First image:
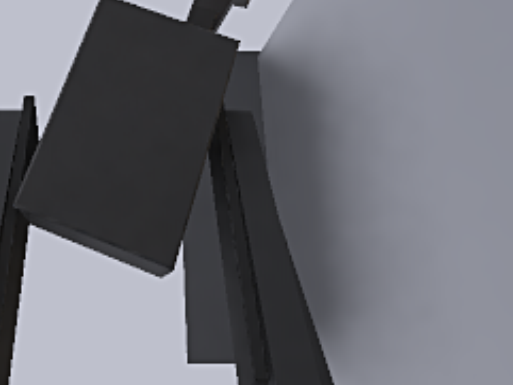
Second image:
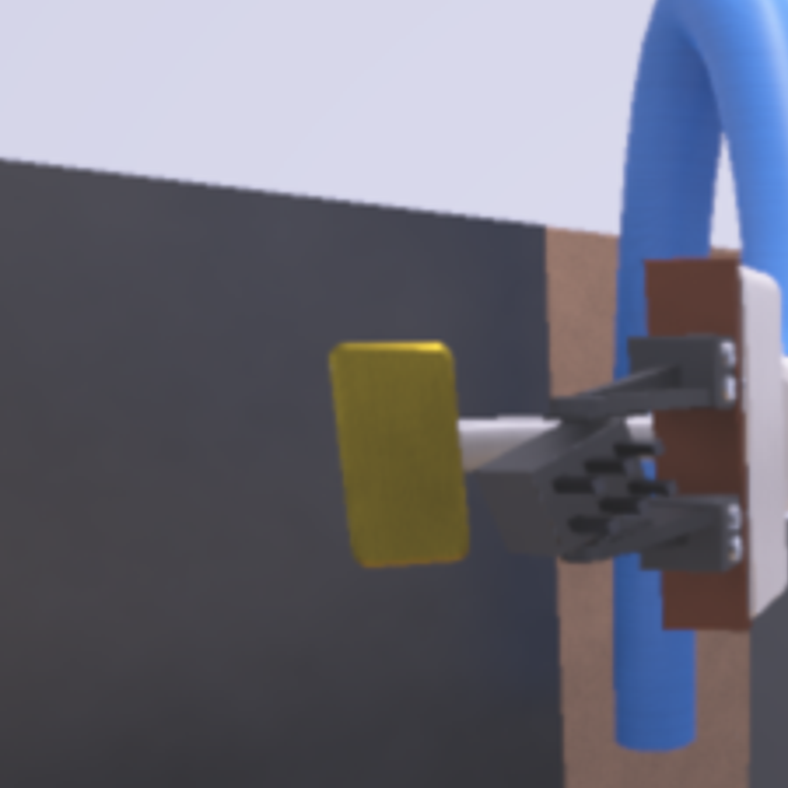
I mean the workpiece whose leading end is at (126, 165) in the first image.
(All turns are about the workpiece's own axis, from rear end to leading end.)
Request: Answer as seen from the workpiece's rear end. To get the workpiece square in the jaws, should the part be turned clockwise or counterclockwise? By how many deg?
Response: counterclockwise, 20°
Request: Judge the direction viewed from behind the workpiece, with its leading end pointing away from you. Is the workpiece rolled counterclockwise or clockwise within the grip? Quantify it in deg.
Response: clockwise, 20°
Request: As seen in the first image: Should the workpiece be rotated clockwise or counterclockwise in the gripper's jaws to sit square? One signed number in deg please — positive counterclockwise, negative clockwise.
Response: 20
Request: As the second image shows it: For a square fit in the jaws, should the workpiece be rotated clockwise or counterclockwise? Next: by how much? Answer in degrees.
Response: clockwise, 20°
